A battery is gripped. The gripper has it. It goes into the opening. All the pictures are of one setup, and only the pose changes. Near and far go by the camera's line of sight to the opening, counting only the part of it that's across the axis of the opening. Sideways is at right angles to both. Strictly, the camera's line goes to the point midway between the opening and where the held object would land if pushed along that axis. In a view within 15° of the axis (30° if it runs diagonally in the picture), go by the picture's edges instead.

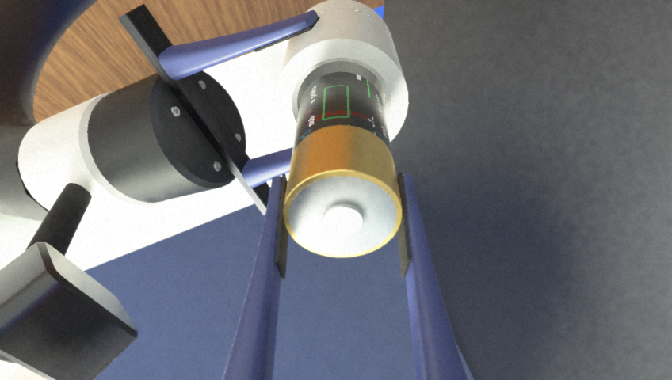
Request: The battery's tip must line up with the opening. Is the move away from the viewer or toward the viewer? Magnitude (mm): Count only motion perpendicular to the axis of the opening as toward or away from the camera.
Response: toward, 0.8 mm
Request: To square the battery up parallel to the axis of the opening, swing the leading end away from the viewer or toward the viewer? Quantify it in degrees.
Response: away, 0.1 deg

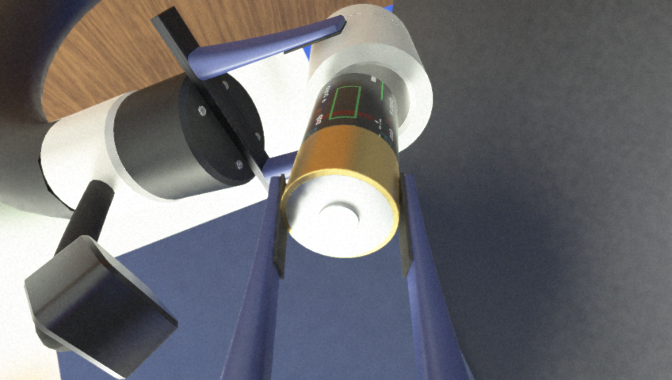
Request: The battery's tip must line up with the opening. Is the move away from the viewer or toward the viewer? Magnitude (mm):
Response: away, 3.0 mm
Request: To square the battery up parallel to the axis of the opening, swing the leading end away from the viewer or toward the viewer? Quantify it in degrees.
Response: toward, 1.2 deg

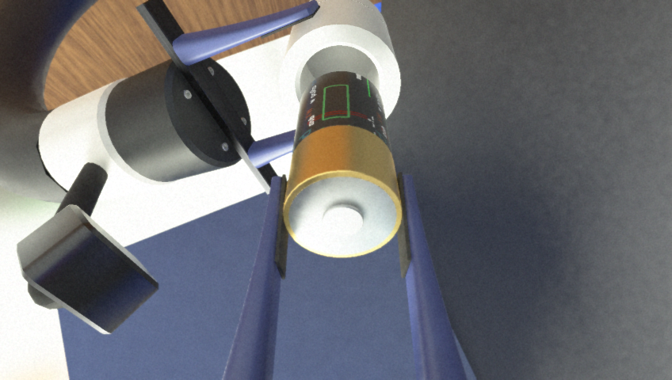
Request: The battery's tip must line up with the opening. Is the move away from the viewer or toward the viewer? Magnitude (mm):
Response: away, 0.7 mm
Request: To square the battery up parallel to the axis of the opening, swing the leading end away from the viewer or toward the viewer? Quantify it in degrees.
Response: away, 0.2 deg

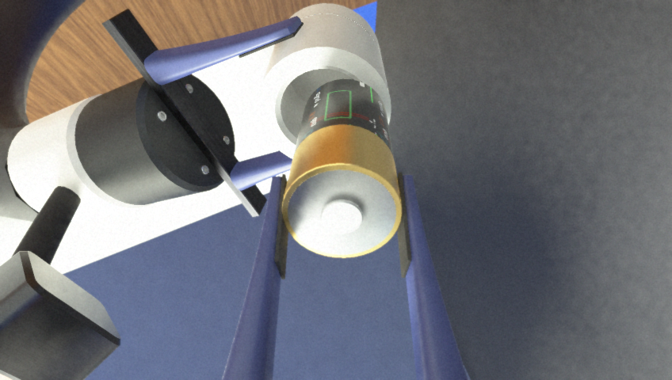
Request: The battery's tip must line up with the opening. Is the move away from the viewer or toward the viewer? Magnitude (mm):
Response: toward, 1.5 mm
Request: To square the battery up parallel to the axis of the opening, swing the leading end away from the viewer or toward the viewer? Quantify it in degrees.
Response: toward, 4.9 deg

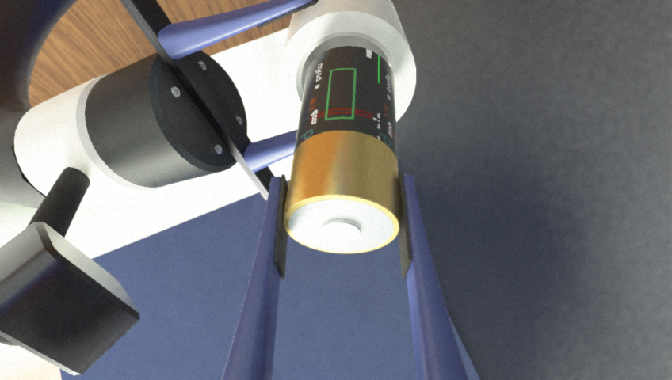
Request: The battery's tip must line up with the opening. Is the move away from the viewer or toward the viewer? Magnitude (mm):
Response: away, 2.7 mm
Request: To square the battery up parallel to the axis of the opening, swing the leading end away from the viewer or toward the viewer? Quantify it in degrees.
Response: away, 14.6 deg

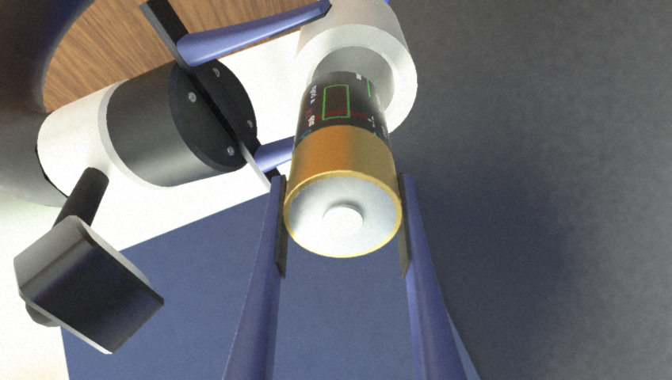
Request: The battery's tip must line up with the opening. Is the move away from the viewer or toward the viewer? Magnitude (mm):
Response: toward, 1.7 mm
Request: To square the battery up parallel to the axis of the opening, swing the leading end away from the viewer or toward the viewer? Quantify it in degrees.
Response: 0.0 deg

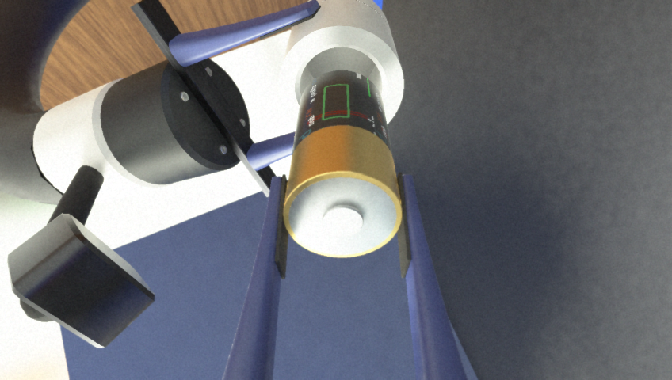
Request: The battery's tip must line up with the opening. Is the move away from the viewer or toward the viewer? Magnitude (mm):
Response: 0.0 mm
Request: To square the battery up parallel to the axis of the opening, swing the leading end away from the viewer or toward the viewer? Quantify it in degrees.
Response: 0.0 deg

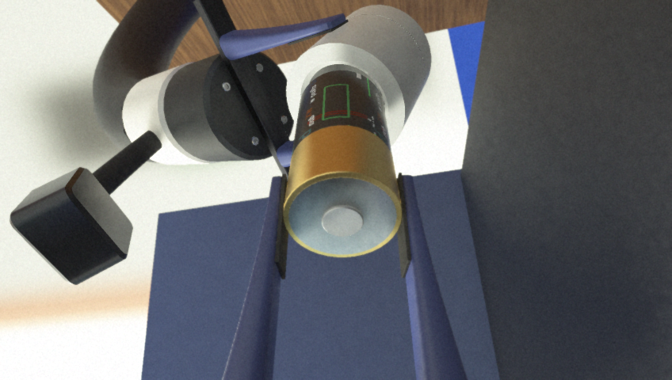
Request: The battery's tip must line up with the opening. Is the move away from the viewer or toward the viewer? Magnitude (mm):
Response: away, 5.4 mm
